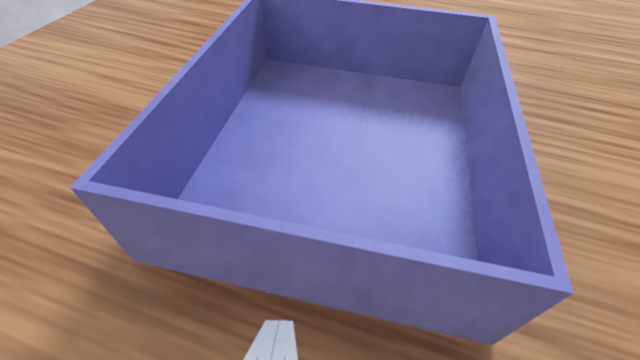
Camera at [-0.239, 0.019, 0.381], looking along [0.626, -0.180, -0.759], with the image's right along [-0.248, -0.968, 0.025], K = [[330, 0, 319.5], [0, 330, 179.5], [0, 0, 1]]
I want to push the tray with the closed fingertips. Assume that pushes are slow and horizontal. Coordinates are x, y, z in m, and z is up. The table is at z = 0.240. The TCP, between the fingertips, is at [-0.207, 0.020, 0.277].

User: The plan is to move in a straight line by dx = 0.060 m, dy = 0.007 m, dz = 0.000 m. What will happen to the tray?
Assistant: It slides, and turns clockwise by about 10° (seen from above).
